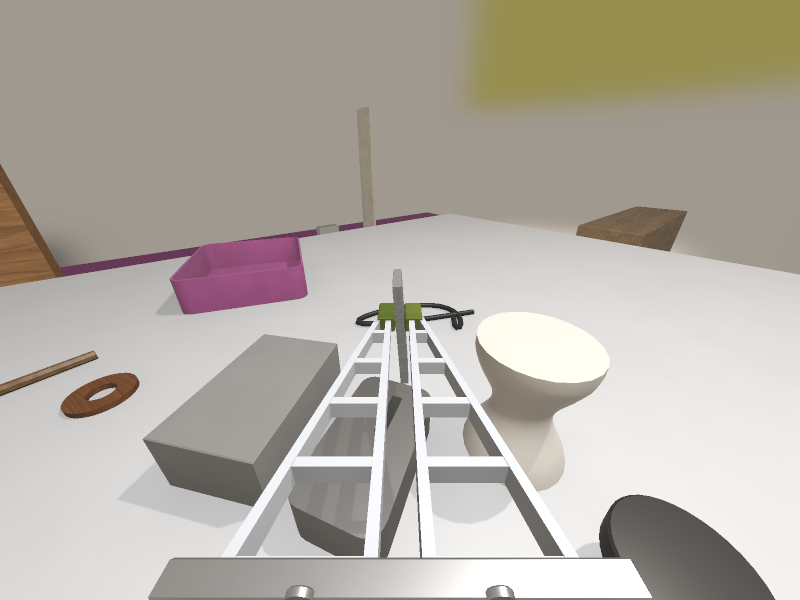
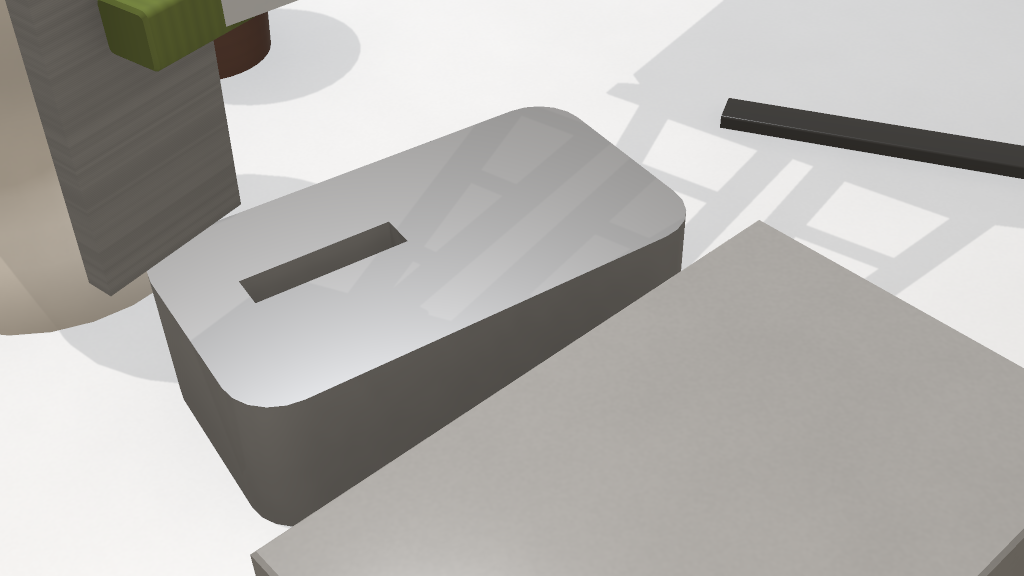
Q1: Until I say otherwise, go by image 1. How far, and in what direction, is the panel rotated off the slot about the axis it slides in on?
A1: 21 degrees counterclockwise
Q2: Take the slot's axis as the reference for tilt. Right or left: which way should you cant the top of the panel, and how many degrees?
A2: Right, 4 degrees
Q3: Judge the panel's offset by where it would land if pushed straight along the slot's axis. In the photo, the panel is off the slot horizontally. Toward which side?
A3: The right side
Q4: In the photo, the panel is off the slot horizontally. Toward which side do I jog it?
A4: The left side
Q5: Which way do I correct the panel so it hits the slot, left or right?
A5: left
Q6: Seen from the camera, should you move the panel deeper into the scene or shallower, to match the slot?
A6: Shallower
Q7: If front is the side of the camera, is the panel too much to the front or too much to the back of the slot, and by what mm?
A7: Too much to the back, 22 mm.
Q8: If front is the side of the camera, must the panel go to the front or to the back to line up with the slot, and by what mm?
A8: To the front, 22 mm.
